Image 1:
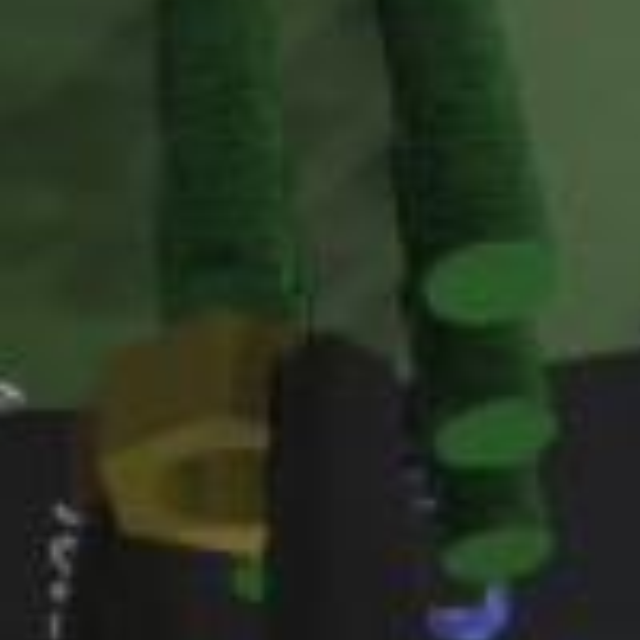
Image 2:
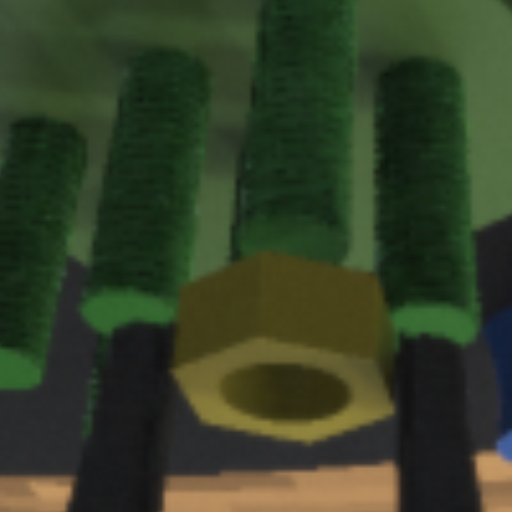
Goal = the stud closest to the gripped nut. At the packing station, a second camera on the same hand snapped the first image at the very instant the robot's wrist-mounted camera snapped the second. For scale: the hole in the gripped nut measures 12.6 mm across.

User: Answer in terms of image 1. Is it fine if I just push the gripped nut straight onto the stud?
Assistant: Yes. It's lined up and straight, so guide it straight on.
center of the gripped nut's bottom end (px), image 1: [231, 385]
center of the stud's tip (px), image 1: [227, 315]
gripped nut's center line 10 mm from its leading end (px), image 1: [237, 487]
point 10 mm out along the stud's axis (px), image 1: [232, 412]
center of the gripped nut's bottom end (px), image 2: [289, 307]
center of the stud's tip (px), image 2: [293, 250]
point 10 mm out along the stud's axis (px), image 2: [288, 330]
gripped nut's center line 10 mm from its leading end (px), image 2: [285, 392]
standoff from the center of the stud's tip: 7 mm
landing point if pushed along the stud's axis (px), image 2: [293, 250]
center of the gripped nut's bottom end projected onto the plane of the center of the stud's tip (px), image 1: [227, 315]
